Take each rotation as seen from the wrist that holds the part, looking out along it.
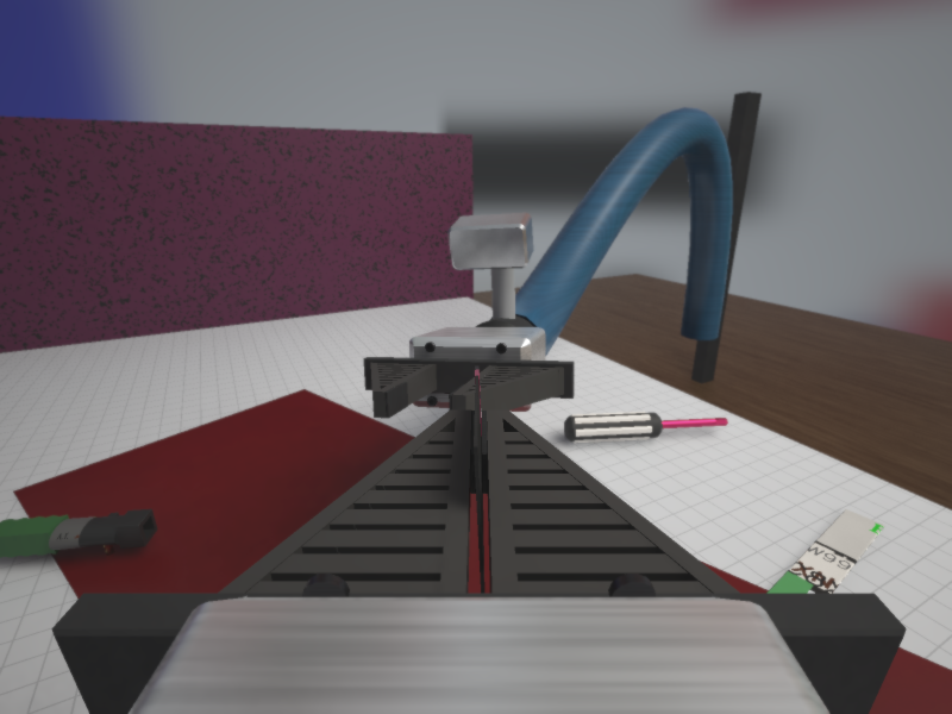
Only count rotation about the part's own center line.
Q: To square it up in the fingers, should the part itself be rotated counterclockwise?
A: No

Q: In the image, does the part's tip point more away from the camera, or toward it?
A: Away
